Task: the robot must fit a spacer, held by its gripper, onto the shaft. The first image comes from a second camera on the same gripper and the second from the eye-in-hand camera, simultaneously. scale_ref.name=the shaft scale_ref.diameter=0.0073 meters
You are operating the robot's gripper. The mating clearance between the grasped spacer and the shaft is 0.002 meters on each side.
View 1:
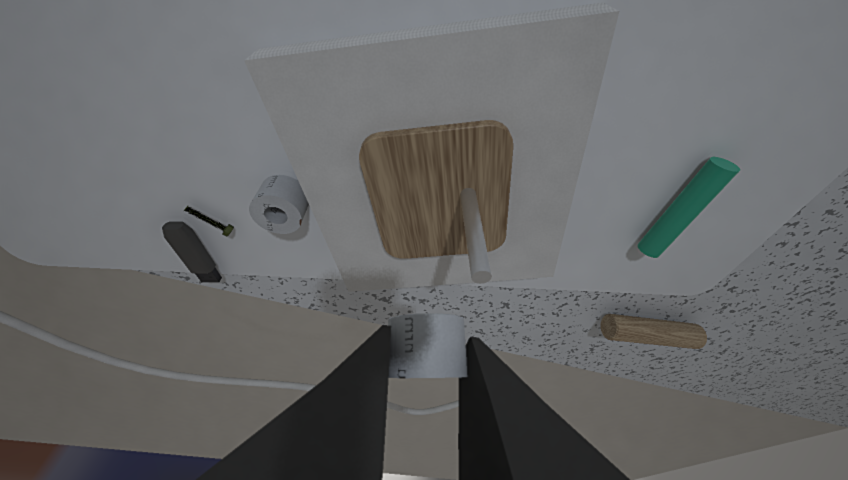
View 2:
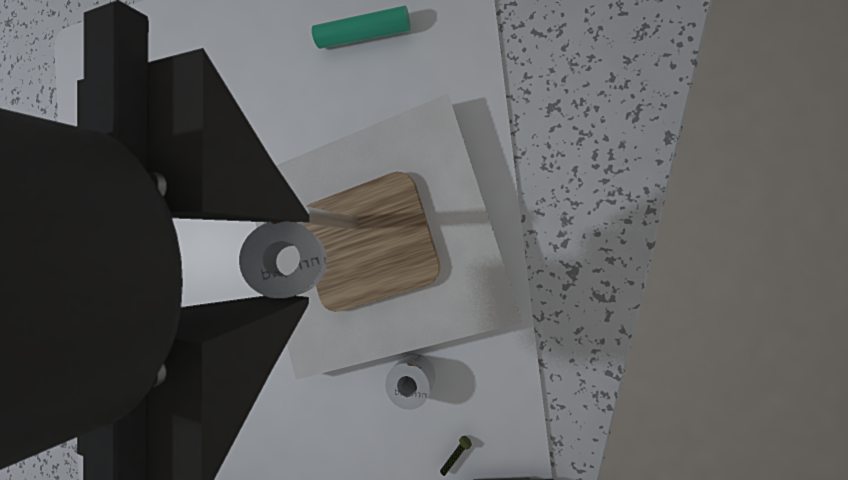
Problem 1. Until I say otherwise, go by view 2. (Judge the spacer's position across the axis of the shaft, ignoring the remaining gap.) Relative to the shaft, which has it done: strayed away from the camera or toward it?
toward
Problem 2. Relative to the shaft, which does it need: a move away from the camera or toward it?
away
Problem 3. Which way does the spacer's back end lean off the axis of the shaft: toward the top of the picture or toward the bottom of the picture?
up
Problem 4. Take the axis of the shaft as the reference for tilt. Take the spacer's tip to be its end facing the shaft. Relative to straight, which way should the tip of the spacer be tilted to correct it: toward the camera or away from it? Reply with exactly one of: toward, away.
toward
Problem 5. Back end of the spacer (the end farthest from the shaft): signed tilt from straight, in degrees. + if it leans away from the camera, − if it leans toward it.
-23°
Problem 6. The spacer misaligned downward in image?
Yes
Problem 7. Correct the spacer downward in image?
No
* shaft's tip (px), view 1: [481, 277]
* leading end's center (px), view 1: [426, 319]
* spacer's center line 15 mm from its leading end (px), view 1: [426, 368]
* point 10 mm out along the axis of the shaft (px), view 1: [485, 300]
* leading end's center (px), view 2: [292, 261]
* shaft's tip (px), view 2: [301, 214]
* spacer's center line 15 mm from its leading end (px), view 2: [283, 259]
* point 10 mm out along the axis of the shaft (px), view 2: [286, 211]
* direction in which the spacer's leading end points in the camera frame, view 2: [-0.18, 0.11, 0.98]
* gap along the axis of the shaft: 15.3 mm
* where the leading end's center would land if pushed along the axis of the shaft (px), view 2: [315, 259]
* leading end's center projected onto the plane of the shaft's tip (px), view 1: [425, 282]
